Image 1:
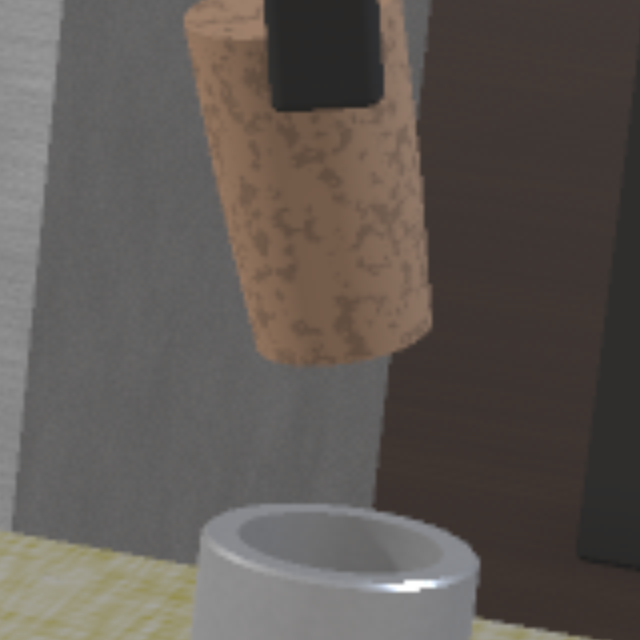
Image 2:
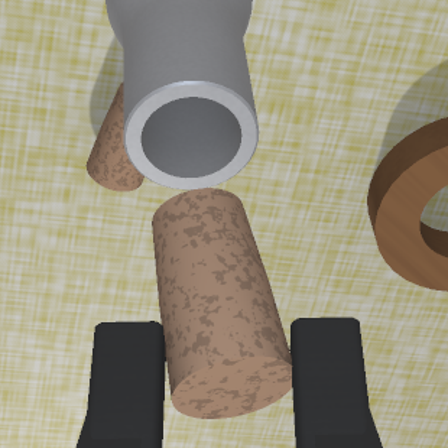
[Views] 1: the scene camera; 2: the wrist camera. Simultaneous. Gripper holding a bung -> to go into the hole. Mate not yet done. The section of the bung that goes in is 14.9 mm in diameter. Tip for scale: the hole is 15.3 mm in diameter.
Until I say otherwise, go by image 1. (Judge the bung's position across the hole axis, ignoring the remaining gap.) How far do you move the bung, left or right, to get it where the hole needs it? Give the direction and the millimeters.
1 mm right
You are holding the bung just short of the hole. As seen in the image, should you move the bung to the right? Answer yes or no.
Yes
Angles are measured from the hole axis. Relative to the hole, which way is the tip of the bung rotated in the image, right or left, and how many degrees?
Right, 14 degrees
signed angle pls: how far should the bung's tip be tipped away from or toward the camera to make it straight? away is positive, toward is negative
-6°
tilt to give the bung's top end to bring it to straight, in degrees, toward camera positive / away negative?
-6°
